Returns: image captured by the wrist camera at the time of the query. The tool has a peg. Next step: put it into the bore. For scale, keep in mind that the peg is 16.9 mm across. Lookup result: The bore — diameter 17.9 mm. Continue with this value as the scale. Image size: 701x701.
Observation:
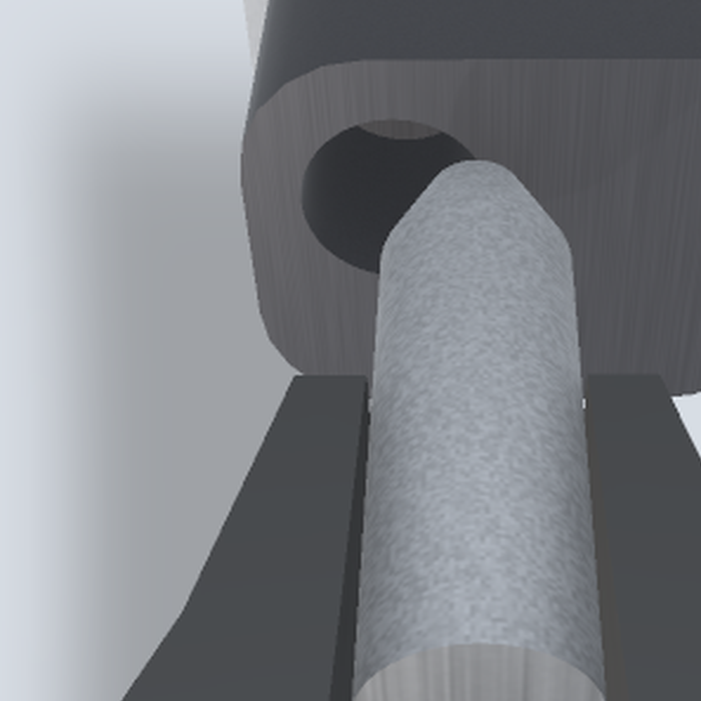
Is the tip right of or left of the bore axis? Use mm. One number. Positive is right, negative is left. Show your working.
Tip at (476, 201), bore at (395, 201)
Gap along the axis ≈ 2.3 mm
Pushed straight in, it lands at (475, 186)
Its miss has a component of 79.6 px right
Scale that way ≈ 10.63 px/mm
Offset = 79.6 / 10.63 = 7.5 mm
Final answer: 7.5
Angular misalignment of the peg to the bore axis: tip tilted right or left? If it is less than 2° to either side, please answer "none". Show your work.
Tip at (476, 201)
50 mm back along its center line: (478, 632)
If it were straight, that would be at (478, 632)
The difference has a component of 0.0 px left
At about 14.4 px/mm, that's 0.0 / 14.4 = 0.0 mm
Its back end leans asin(0.0 / 50) = 0° that way
Final answer: none
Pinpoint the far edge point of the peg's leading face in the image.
(474, 240)
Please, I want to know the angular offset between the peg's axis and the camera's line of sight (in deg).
36
